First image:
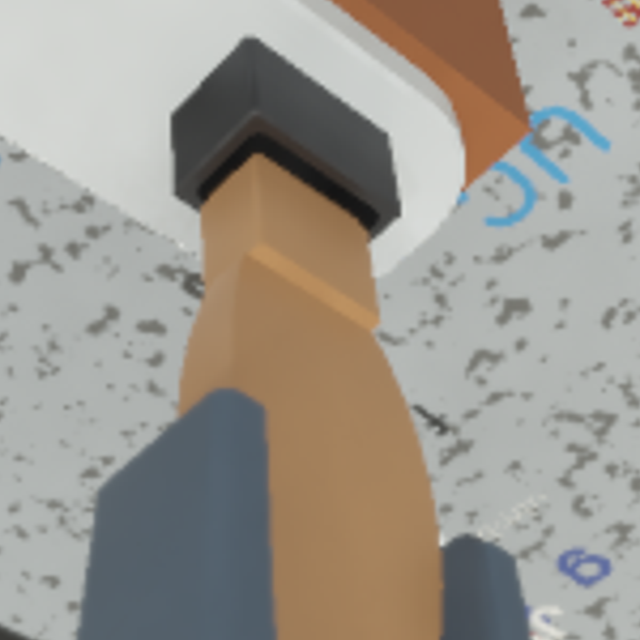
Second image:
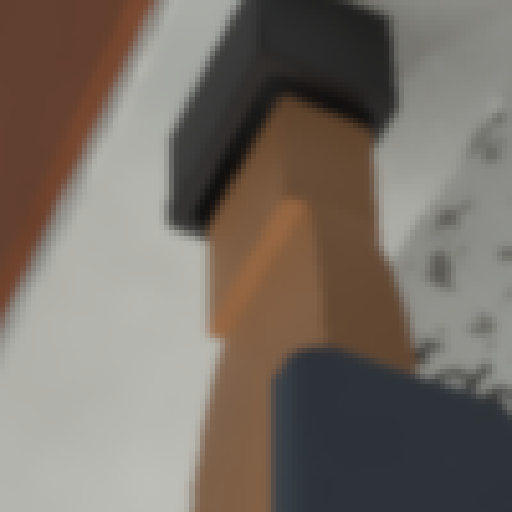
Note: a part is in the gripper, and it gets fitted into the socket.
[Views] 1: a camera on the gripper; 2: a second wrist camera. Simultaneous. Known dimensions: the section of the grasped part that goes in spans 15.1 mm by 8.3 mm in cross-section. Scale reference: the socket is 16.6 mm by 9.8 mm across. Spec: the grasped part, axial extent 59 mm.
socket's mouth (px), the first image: (289, 205)
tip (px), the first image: (283, 210)
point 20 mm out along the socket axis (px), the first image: (303, 349)
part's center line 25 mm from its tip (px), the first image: (302, 394)
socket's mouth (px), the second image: (280, 168)
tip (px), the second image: (288, 173)
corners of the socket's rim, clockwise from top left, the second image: (269, 69), (379, 112), (290, 259), (186, 222)
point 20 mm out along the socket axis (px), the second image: (285, 331)
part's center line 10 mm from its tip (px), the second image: (290, 251)
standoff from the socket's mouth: 0.2 mm
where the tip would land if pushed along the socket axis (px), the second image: (288, 172)
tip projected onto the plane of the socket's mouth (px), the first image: (283, 209)

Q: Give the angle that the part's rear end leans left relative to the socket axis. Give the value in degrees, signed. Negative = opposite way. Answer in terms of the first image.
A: -0.1

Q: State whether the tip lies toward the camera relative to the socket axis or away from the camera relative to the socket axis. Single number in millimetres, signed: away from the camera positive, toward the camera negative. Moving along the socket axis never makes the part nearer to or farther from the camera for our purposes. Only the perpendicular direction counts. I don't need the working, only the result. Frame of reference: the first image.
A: 0.5

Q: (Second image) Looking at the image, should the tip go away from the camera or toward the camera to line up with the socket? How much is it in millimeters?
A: toward, 0.4 mm
